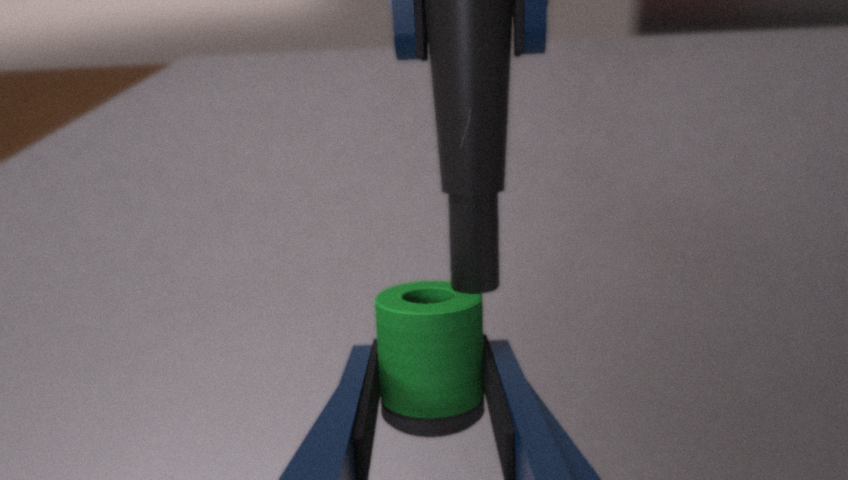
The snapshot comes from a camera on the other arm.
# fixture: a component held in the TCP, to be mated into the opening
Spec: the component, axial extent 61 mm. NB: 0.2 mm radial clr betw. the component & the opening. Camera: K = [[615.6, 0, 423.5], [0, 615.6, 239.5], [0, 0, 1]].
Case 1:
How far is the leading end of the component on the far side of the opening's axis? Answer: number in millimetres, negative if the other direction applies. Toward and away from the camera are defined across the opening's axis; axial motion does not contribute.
4.0
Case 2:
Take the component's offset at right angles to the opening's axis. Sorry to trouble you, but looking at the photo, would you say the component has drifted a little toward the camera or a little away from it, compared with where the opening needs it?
away
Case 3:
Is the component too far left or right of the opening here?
right
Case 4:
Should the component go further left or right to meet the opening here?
left
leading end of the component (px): (475, 286)
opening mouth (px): (428, 295)
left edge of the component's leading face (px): (452, 287)
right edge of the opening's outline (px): (454, 294)
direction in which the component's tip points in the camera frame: [0.04, 0.98, 0.21]
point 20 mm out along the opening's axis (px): (424, 188)
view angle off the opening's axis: 73 deg
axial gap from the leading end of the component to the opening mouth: 0.2 mm
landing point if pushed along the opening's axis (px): (475, 287)
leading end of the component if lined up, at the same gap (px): (428, 294)
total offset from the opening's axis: 9.7 mm
